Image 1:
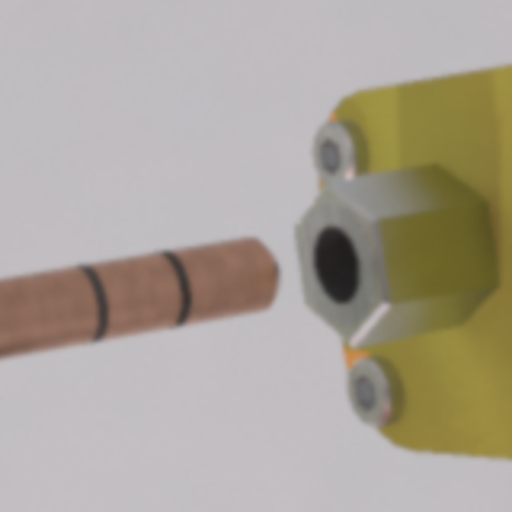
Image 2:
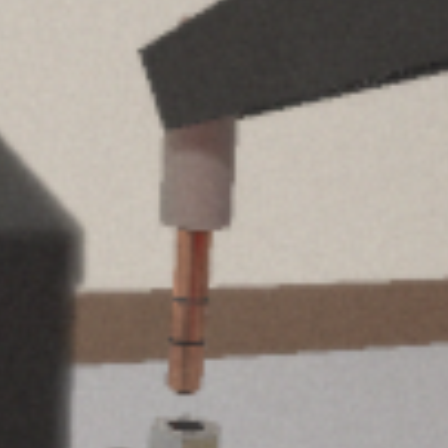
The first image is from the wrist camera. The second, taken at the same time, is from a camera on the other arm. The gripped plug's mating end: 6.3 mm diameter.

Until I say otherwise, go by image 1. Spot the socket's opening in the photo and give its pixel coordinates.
(337, 264)
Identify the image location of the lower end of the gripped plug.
(265, 272)
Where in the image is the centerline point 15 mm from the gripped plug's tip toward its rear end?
(105, 300)
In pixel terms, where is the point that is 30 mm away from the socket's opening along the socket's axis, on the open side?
(14, 321)
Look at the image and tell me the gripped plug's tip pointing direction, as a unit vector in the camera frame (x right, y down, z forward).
[0.92, -0.14, 0.36]
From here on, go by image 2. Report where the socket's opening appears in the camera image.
(185, 426)
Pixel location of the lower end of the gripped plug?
(184, 390)
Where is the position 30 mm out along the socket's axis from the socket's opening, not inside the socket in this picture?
(197, 261)
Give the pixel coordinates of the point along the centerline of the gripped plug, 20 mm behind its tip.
(191, 280)
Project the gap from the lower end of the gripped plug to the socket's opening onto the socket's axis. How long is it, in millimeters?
6.4 mm
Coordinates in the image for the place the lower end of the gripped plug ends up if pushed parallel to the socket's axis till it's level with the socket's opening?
(181, 425)
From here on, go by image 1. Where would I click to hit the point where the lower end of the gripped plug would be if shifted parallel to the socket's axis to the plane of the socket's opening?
(330, 260)
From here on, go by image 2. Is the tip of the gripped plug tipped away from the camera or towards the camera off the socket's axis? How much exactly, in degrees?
0°
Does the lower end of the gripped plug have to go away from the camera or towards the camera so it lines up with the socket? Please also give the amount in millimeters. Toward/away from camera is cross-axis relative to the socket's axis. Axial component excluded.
0.4 mm towards
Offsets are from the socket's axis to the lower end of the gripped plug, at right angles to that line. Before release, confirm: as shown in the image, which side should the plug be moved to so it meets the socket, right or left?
Right
